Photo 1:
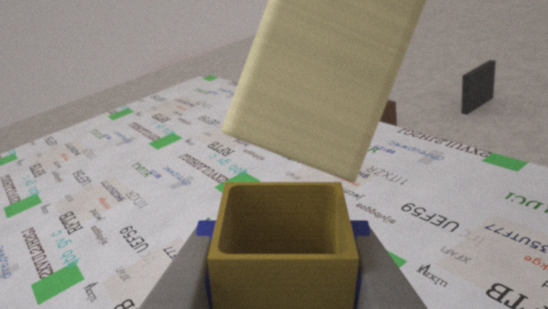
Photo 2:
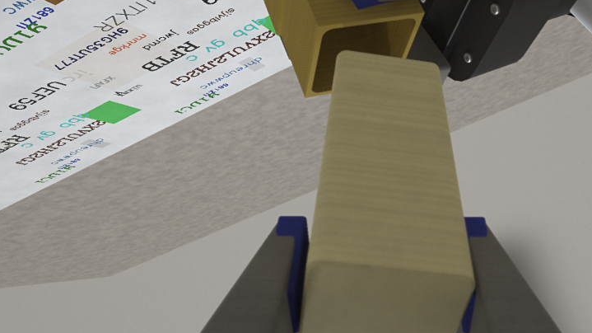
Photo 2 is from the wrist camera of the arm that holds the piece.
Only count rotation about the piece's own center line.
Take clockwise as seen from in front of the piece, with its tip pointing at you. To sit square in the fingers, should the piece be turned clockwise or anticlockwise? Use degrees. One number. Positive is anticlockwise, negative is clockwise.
-8.8
